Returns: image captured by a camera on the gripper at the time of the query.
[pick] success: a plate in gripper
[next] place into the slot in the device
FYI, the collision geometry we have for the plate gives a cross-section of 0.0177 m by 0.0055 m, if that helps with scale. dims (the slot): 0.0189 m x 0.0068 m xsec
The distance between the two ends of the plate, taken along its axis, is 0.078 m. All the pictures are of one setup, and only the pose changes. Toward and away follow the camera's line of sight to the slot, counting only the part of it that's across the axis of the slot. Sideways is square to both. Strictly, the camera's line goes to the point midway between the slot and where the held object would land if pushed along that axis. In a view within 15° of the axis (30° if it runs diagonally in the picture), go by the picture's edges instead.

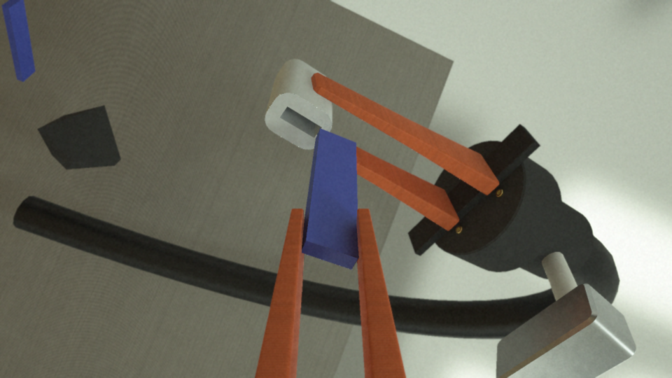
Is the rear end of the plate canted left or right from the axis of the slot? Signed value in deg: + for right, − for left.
-2

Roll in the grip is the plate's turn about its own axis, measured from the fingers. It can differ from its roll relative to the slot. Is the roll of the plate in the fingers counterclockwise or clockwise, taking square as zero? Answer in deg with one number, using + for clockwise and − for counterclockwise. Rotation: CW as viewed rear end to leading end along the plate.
+23
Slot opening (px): [301, 122]

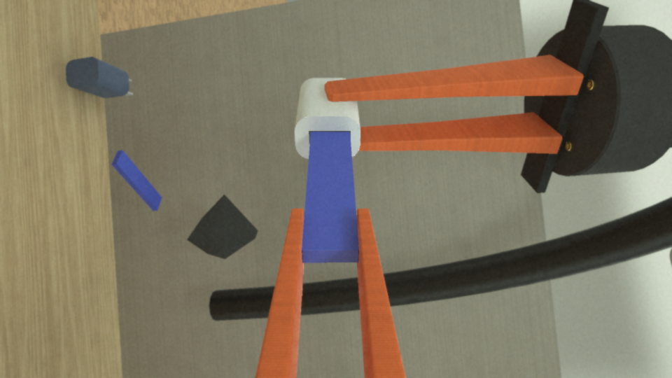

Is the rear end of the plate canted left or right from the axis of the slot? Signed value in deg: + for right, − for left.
0

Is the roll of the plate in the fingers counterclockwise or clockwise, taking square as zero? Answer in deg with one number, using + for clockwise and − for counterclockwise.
0
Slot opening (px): [329, 137]

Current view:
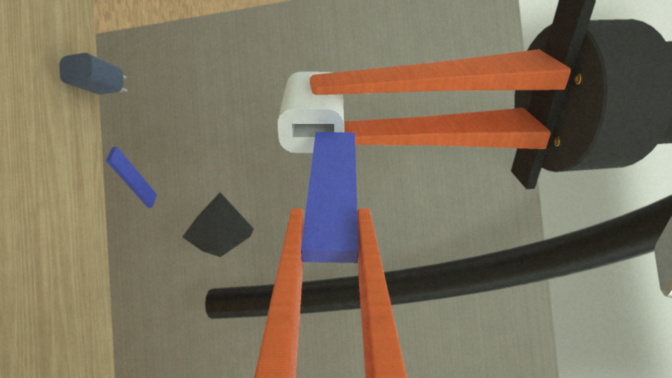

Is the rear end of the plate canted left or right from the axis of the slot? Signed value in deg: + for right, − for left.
-1

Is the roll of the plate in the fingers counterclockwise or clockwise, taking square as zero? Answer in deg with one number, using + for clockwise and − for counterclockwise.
0
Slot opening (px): [313, 130]

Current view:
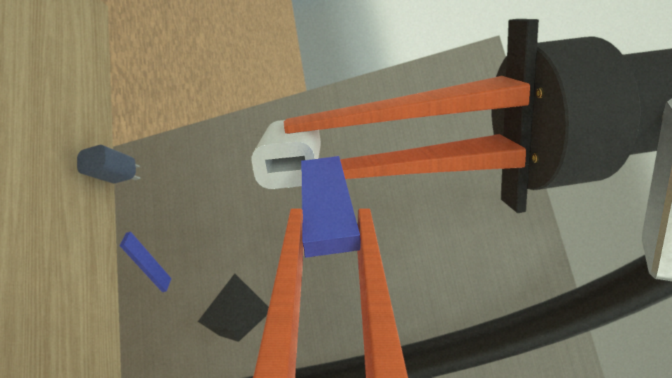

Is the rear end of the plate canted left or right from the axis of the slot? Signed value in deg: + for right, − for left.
+5

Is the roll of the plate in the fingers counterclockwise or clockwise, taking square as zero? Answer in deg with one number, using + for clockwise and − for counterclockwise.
-6
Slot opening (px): [285, 164]

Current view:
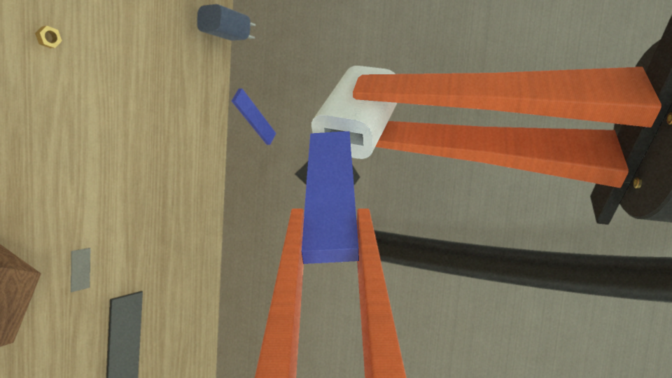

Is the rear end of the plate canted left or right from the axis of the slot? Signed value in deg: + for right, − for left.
+15

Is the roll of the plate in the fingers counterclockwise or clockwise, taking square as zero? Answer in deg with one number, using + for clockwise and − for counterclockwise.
-4
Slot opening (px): [343, 136]

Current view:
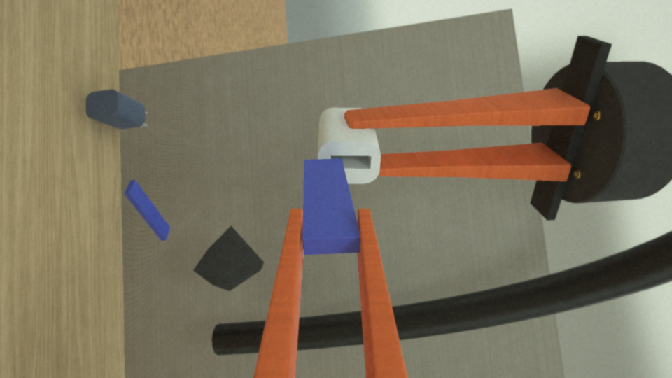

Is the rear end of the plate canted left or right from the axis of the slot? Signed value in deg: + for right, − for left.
+3

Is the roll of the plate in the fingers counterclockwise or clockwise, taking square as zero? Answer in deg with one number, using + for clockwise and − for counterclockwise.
-1
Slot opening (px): [351, 162]
